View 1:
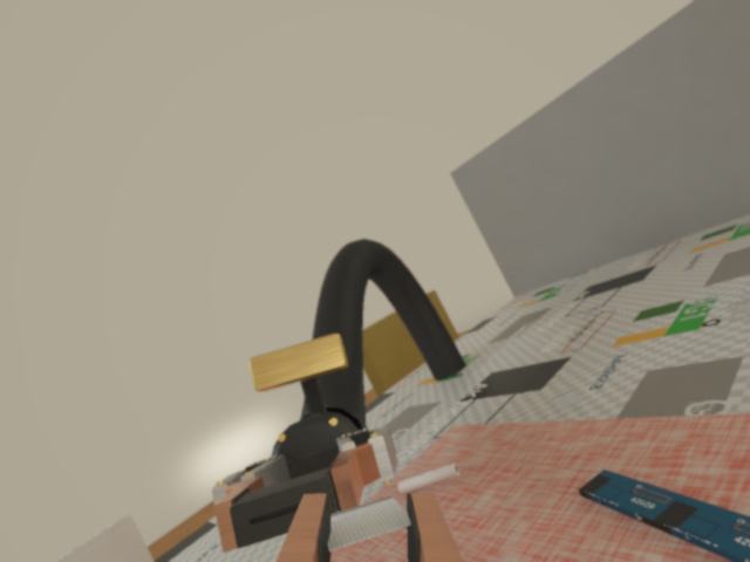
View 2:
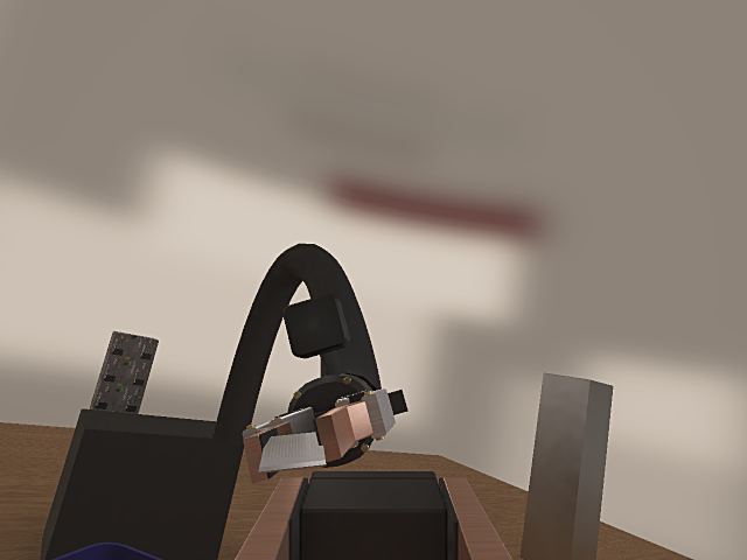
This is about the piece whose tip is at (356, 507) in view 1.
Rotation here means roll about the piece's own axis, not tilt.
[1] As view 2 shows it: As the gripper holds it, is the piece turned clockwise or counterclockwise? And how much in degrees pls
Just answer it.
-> 14 degrees clockwise
